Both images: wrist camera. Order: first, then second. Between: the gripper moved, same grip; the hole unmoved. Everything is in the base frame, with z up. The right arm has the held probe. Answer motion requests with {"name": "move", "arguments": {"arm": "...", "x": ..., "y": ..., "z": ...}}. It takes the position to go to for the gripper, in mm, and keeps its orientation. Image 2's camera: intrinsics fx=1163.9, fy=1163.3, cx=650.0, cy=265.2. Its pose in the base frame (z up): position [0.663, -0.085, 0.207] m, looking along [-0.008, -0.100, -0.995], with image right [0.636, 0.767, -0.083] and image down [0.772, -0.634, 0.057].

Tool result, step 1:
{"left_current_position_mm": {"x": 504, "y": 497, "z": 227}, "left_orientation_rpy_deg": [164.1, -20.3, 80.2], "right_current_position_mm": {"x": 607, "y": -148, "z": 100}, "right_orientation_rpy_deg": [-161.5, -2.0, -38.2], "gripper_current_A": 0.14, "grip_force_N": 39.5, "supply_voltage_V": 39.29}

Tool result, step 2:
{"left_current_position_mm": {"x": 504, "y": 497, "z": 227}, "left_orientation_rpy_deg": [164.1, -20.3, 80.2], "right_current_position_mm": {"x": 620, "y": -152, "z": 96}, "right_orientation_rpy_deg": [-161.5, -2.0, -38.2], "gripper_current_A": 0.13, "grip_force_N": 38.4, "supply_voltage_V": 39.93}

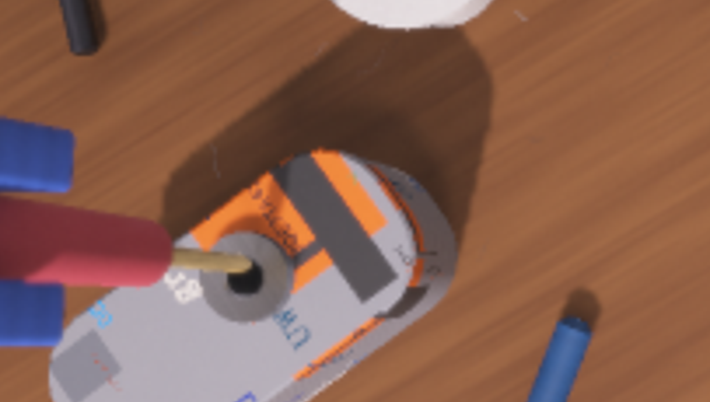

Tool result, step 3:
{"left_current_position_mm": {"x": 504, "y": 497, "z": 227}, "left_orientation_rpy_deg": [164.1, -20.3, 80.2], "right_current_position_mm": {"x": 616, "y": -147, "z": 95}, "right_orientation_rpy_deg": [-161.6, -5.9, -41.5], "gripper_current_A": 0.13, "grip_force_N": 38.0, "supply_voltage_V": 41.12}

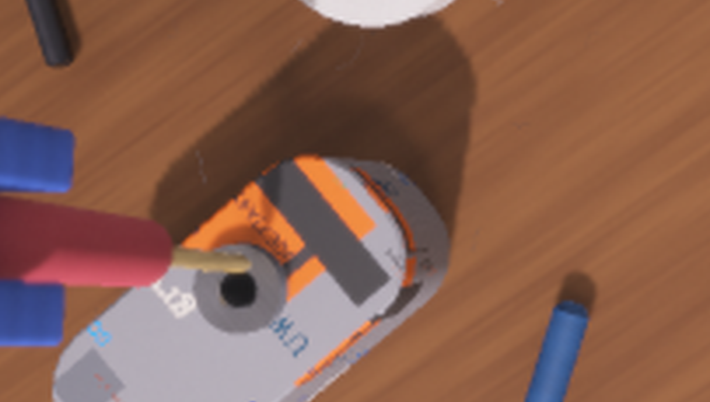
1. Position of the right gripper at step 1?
{"x": 607, "y": -148, "z": 100}
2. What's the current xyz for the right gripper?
{"x": 616, "y": -147, "z": 95}
